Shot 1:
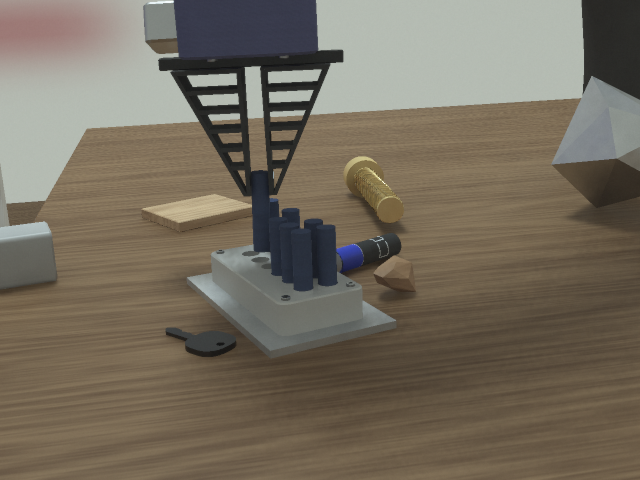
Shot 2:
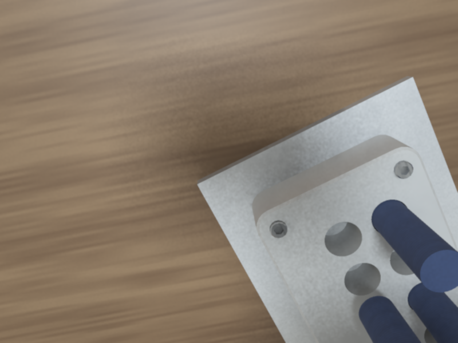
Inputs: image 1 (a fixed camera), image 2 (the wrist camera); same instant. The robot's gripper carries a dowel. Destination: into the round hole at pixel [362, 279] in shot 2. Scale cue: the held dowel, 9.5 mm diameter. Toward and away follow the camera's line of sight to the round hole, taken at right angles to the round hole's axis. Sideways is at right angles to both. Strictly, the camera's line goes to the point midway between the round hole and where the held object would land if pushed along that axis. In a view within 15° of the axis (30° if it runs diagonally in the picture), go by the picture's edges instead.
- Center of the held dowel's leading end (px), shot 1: (262, 249)
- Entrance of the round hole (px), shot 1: (260, 259)
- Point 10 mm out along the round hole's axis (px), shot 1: (259, 242)
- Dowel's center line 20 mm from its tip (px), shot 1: (261, 213)
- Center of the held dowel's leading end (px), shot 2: (376, 311)
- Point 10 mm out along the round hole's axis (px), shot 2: (374, 299)
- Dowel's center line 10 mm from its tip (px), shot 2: (391, 336)
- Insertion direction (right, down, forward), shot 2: [-0.03, -0.28, 0.96]
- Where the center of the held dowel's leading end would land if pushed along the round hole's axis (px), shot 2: (367, 296)
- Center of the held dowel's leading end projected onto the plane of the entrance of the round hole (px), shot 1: (263, 262)

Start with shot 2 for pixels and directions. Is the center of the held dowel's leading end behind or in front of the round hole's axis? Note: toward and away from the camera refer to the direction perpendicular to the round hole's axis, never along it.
Behind

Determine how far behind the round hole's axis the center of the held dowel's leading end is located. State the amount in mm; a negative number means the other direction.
6

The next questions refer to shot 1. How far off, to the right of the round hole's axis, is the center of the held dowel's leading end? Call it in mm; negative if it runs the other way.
1

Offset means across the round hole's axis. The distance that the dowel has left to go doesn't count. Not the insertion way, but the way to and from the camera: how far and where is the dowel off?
6 mm too close to the camera
